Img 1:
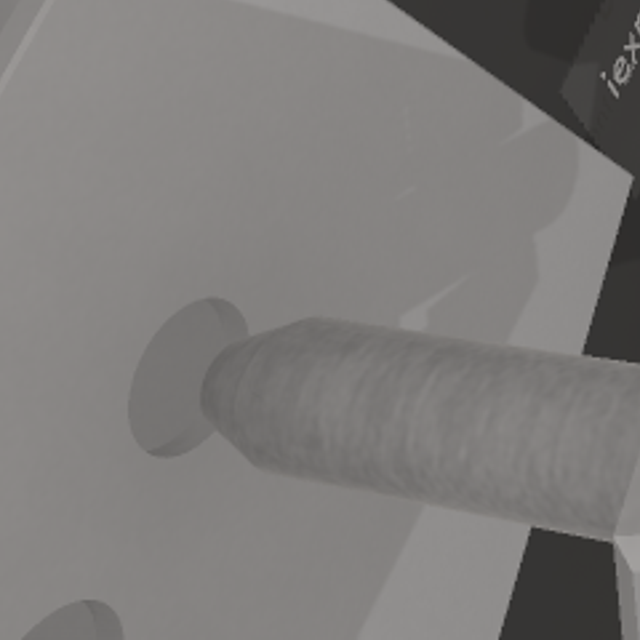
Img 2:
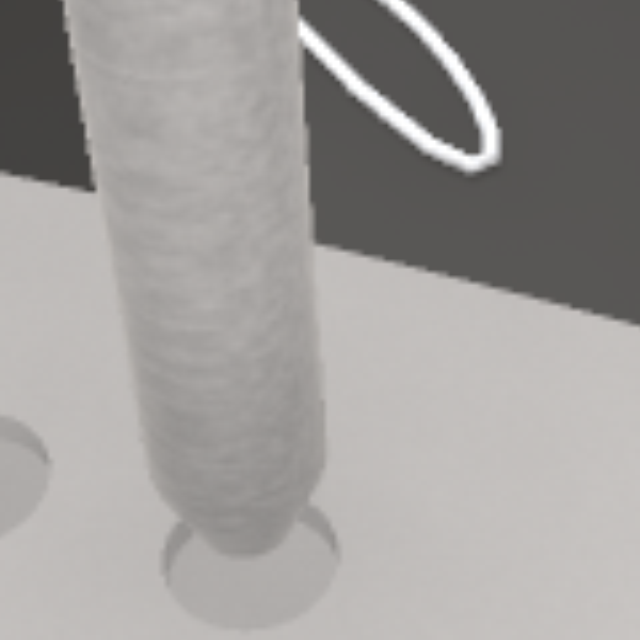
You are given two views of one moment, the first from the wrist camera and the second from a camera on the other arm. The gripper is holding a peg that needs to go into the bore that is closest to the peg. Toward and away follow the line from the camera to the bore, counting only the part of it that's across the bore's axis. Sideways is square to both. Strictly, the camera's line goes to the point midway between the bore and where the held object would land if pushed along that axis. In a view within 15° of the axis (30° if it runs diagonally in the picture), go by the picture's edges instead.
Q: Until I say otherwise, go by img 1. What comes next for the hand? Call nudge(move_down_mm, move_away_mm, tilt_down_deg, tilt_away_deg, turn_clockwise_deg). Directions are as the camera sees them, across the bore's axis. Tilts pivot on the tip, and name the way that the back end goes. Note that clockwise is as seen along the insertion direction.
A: nudge(0.0, 0.0, 0, 0, 0)
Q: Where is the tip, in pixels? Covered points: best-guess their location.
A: (232, 382)
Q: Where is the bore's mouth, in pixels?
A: (191, 376)
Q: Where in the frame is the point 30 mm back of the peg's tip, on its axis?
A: (529, 433)
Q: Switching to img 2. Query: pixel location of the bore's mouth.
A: (250, 556)
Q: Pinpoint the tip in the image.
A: (245, 518)
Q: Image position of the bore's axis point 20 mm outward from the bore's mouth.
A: (226, 370)
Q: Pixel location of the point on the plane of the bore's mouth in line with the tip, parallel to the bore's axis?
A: (250, 557)
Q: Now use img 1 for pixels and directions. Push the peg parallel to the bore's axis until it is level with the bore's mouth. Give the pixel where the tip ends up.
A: (192, 375)
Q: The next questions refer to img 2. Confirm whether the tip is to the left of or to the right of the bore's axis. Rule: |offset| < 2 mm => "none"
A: none
